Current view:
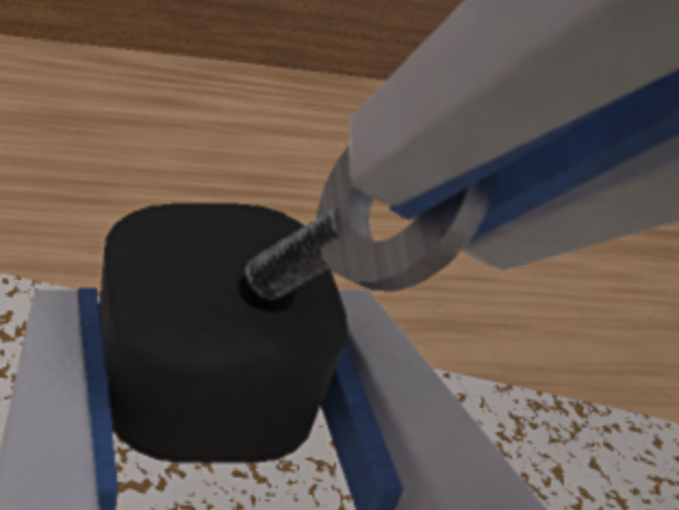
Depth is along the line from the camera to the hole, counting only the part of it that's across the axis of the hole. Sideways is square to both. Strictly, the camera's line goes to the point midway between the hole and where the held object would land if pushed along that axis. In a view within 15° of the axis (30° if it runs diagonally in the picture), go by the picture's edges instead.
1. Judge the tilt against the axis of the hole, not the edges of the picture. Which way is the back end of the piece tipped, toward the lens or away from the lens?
Toward the lens

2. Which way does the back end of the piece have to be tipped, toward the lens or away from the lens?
Away from the lens

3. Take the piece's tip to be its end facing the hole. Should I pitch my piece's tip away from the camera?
No.

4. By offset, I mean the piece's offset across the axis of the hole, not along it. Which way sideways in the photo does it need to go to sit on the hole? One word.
right

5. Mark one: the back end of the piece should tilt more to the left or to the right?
left
